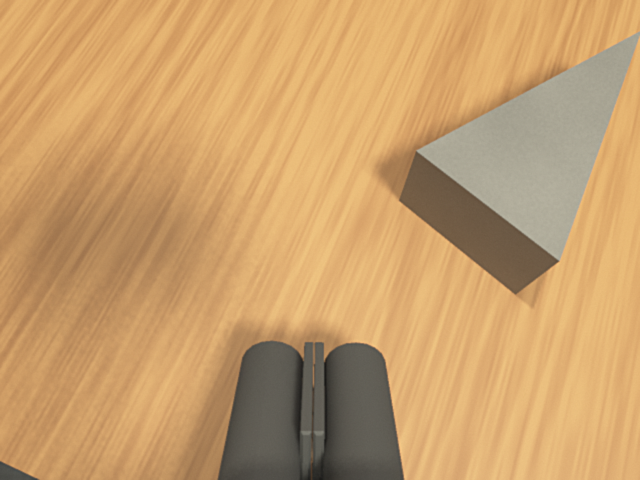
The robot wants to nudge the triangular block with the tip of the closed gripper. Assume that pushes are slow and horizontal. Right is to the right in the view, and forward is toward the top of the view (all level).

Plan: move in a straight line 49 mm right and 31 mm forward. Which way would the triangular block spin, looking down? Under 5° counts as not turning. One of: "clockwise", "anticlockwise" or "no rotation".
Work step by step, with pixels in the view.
The push goes from [313, 372] to [522, 236].
In the view, it goes mostly right.
The center of mass is at [521, 167]. Projected to the push's height, it's at [527, 160].
The push's line passes below the center of mass.
Pushing right, below the center of mass, turns it counterclockwise.
Answer: anticlockwise

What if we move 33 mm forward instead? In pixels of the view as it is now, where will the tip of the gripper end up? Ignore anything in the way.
[314, 229]

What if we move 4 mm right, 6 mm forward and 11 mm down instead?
[329, 351]

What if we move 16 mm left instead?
[237, 372]
